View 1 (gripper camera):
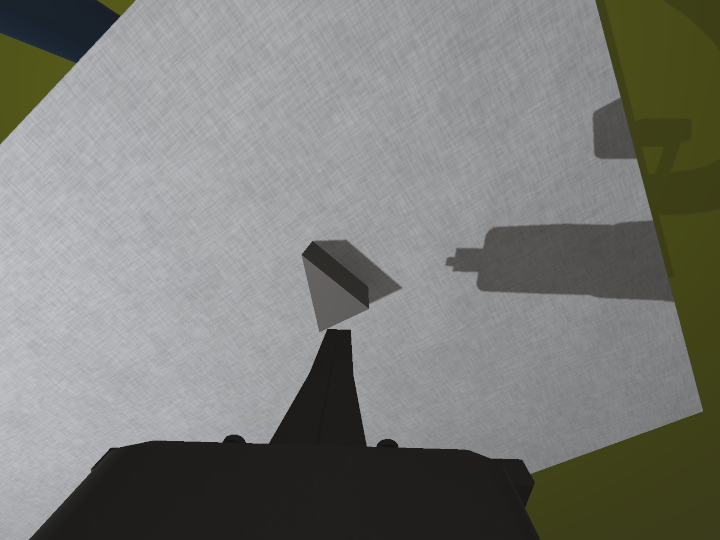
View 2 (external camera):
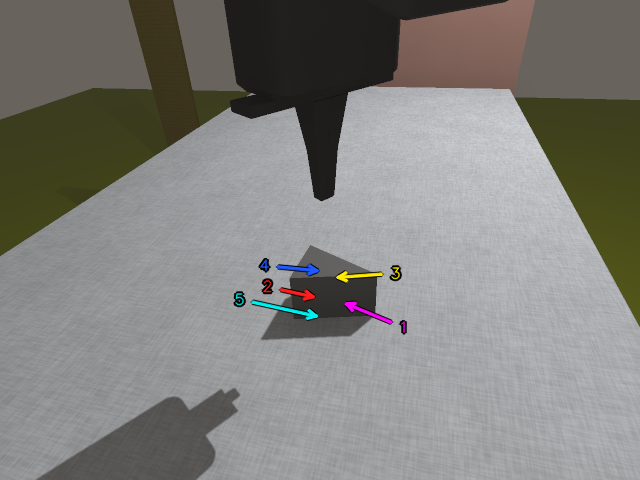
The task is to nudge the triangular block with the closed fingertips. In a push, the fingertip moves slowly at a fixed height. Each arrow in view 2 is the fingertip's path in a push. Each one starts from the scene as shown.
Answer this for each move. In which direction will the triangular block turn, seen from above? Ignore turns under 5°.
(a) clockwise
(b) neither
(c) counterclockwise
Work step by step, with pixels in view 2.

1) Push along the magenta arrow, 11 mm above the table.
Center of mass: (325, 286)
Path: (390, 322) to (346, 303)
The line of the push goes through the center of mass.
The fingertip meets that side 56° from head-on, so it slides along it, and the force ends up right of the center of mass.
That turns it counterclockwise.
Answer: c

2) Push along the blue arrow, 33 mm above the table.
Center of mass: (325, 286)
Path: (278, 266) to (316, 270)
Looking along the push, its line passes 6 mm left of the center of mass.
Pushing on the left turns it clockwise.
Answer: a
